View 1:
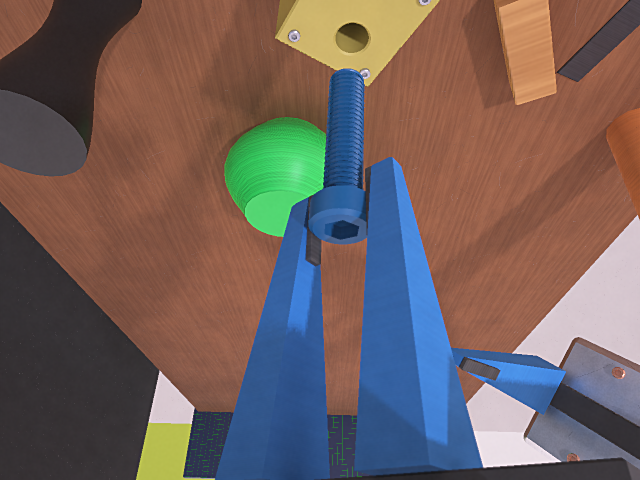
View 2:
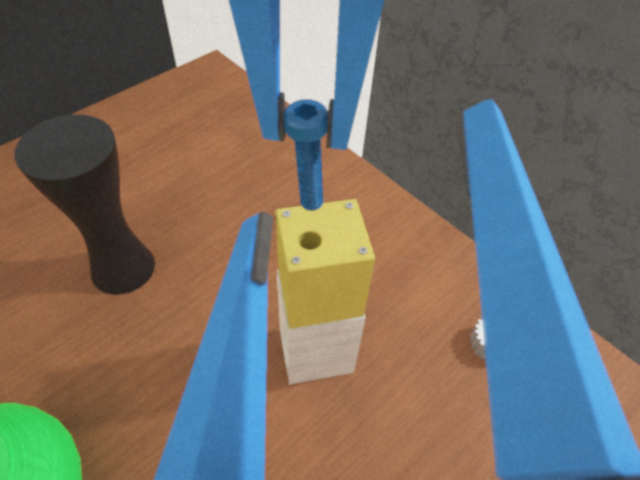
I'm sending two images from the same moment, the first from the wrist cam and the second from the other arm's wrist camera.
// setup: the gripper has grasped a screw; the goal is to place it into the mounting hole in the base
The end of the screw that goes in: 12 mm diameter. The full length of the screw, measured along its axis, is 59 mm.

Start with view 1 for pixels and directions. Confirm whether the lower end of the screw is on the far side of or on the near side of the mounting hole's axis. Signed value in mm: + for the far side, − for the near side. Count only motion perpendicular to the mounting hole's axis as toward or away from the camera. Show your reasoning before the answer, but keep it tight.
View 1: tip at (346, 81), mounting hole at (352, 39)
View 2: tip at (311, 202), mounting hole at (309, 239)
Let g be the gap along the axis, d the offset away from view 1's camera, and s the offset to the right in view 1
s ≈ -1.9 mm
In view 1 it looks 13.0 mm out along the axis: 0.56 g + 0.83 d + 0.01 s = 13.0
In view 2 it looks 18.8 mm out along the axis: 0.6 g - 0.57 d - 0.56 s = 18.8
Solving: g = 27.1 mm, d = -2.6 mm
Answer: -2.6

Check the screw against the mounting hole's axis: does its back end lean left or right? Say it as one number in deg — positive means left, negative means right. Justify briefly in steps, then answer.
Tip at (346, 81)
50 mm back along its center line: (342, 204)
If it were straight, that would be at (347, 197)
The difference has a component of 5.1 px left
At about 3.52 px/mm, that's 5.1 / 3.52 = 1.4 mm
Its back end leans asin(1.4 / 50) = 2° that way, so its tip points right
Answer: 2

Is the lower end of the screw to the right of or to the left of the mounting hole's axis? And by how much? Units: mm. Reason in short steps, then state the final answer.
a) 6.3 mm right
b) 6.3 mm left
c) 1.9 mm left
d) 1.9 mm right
Tip at (346, 81), mounting hole at (352, 39)
Gap along the axis ≈ 27.1 mm
Pushed straight in, it lands at (346, 33)
Its miss has a component of 5.2 px left
Scale that way ≈ 2.69 px/mm
Offset = 5.2 / 2.69 = 1.9 mm
Answer: c

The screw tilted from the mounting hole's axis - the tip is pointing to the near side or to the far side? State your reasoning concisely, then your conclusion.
Tip at (346, 81)
50 mm back along its center line: (342, 204)
If it were straight, that would be at (347, 197)
The difference has a component of 7.0 px to the far side
At about 2.18 px/mm, that's 7.0 / 2.18 = 3.2 mm
Its back end leans asin(3.2 / 50) = 4° that way, so its tip points to the near side
Answer: Near side
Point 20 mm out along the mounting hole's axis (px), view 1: (352, 73)
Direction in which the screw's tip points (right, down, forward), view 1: [0.05, -0.87, 0.49]
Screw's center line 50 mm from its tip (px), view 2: (306, 127)
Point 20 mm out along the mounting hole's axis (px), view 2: (310, 216)
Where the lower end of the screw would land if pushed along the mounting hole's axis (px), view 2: (310, 235)
